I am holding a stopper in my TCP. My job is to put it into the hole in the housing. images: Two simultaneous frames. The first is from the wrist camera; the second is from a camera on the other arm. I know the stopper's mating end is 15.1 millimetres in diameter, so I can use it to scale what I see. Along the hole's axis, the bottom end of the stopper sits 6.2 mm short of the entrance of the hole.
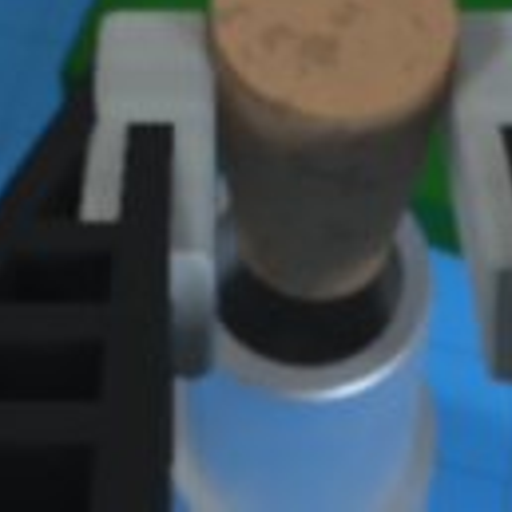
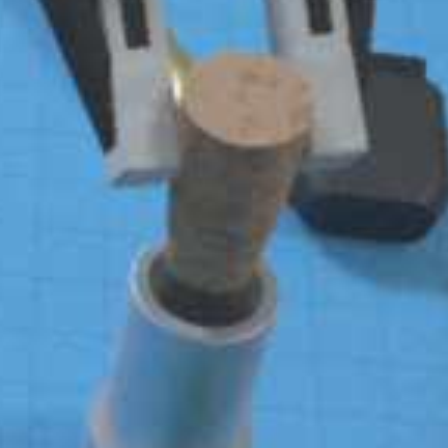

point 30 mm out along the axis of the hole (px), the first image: (309, 76)
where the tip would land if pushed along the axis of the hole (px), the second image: (202, 287)

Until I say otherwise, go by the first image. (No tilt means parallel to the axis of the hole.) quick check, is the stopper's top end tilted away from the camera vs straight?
yes

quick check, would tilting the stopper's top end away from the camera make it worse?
yes
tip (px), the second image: (210, 256)
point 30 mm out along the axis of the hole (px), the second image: (247, 119)
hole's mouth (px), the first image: (302, 270)

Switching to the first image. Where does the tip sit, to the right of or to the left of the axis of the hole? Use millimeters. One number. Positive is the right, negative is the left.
0.6
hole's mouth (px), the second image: (206, 283)
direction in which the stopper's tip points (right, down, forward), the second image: [-0.07, 0.62, 0.78]
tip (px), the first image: (312, 225)

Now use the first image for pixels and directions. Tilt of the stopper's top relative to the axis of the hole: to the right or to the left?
right

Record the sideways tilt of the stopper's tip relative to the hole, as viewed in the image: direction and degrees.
Left, 2°
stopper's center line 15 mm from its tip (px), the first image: (322, 123)
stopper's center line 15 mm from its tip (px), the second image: (228, 179)
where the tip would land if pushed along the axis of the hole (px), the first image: (310, 261)
